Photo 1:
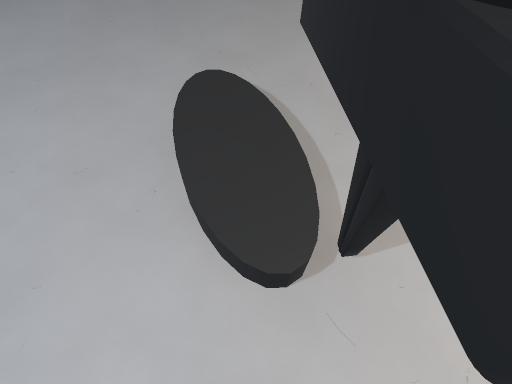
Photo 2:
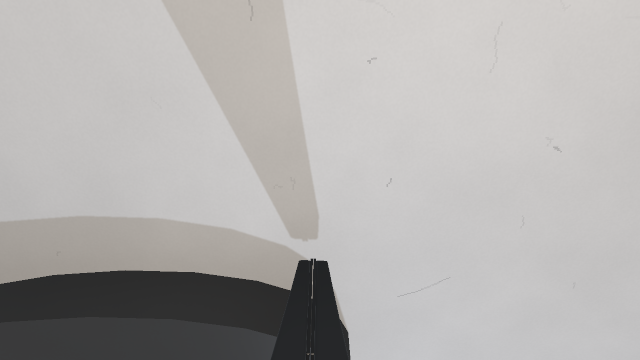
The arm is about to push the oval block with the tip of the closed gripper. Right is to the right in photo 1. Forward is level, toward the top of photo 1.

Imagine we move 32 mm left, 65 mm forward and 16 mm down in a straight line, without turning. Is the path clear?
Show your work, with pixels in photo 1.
Path of the gripper's tip: (346, 250) to (284, 182)
Height above the table: 9 mm to -7 mm
After 22 mm, a finger hits the oval block at (318, 205).
Answer: No
